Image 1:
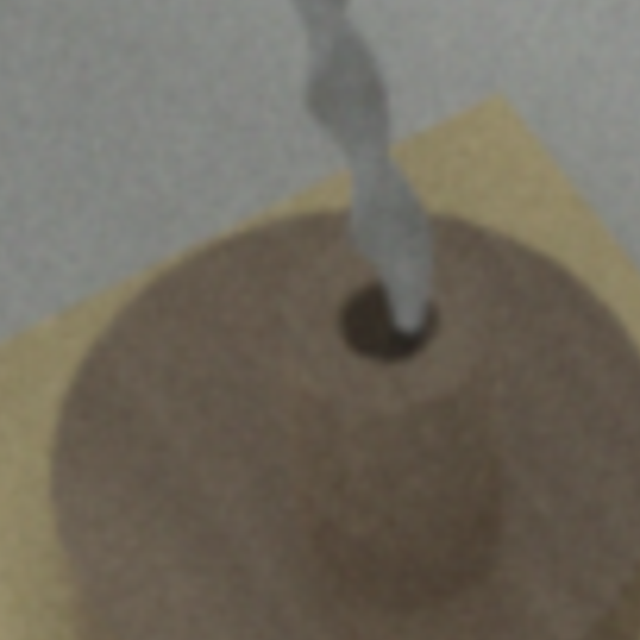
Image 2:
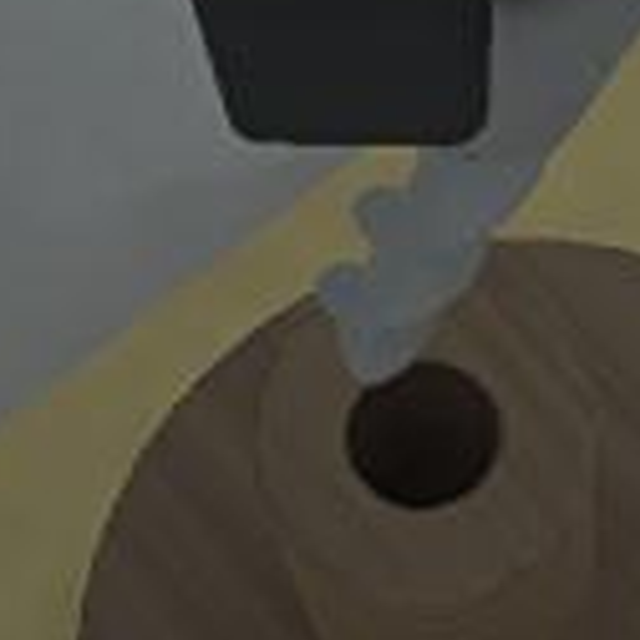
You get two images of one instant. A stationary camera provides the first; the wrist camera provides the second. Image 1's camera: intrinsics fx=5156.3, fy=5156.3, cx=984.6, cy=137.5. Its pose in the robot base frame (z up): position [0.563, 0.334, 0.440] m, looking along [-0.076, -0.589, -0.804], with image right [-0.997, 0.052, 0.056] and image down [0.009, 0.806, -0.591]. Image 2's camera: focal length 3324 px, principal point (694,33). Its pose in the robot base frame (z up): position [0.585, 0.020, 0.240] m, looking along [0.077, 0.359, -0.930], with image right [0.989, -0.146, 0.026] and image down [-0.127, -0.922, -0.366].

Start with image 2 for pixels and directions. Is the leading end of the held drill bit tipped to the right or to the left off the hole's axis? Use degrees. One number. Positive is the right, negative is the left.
-9

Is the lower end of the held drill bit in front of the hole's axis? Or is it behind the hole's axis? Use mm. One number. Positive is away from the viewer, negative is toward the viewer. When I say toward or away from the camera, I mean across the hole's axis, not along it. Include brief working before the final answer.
Image 2: leading end at (364,325), hole at (422,432)
Image 1: leading end at (410,300), hole at (389,319)
Let g be the gap along the axis, d the offset away from image 2's camera, and s the offset to the right in image 2
s ≈ -1.9 mm
In image 2 it looks 6.5 mm out along the axis: 0.26 g + 0.97 d + 0.02 s = 6.5
In image 1 it looks 1.5 mm out along the axis: 0.56 g - 0.83 d - 0.02 s = 1.5
Solving: g = 9.0 mm, d = 4.3 mm
So: 4.3

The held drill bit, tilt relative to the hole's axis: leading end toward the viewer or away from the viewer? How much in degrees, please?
7 degrees away

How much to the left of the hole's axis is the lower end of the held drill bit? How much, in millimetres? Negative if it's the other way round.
1.9
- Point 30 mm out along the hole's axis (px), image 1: (376,122)
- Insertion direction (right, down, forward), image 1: [-0.06, 0.59, 0.80]
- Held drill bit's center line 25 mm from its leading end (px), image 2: (423,222)
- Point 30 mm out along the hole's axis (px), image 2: (391,279)
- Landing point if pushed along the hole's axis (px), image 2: (374,368)
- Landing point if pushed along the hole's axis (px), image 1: (413,357)
